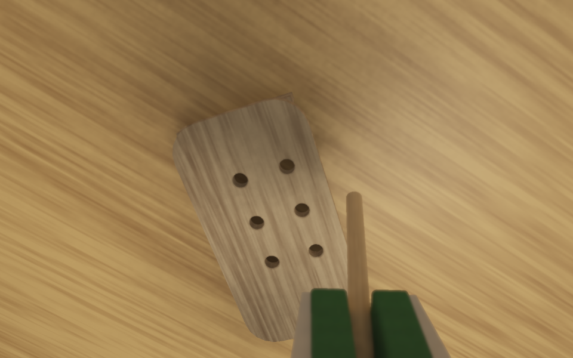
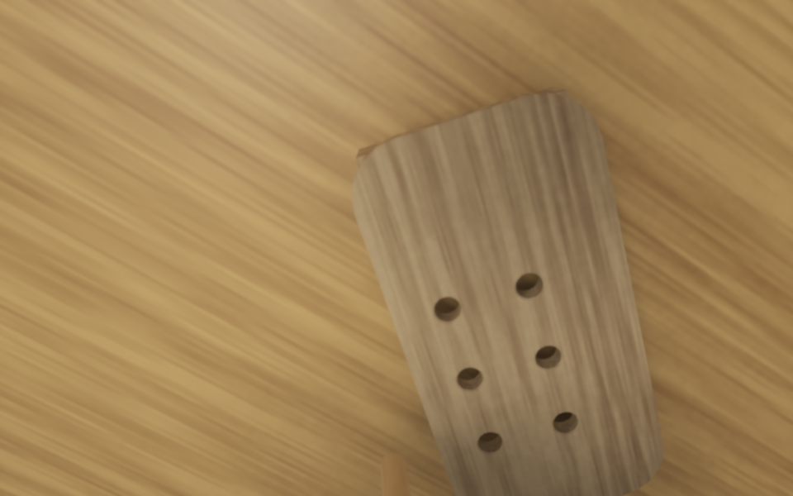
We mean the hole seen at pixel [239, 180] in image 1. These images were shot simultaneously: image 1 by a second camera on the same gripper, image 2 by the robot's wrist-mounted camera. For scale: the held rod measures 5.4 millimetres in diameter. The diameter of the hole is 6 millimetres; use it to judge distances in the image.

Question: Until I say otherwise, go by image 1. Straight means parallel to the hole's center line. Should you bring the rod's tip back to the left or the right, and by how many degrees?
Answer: The left, 2°
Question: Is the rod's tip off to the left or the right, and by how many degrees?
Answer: The right, 2°
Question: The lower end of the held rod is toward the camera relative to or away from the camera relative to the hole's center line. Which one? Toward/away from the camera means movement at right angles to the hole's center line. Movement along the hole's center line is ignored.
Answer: toward
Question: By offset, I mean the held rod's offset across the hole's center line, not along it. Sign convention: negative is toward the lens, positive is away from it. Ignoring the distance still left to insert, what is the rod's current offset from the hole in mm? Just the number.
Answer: -3.2
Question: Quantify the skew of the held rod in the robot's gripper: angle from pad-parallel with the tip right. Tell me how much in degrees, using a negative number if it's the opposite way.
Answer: 4
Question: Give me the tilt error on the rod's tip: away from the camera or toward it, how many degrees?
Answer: Toward the camera, 13°
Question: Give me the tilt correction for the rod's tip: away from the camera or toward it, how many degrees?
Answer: Away from the camera, 13°
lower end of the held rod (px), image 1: (354, 197)
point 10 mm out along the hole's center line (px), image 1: (235, 190)
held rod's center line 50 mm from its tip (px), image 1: (359, 322)
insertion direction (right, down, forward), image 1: [0.05, -0.36, 0.93]
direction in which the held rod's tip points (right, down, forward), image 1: [0.11, -0.55, 0.83]
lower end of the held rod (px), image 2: (393, 464)
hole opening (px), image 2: (565, 423)
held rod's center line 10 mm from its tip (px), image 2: (395, 489)
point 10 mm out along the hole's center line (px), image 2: (578, 451)
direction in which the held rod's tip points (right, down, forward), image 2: [-0.06, -0.11, 0.99]
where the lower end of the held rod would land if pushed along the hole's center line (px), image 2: (393, 422)
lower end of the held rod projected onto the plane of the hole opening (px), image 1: (350, 182)
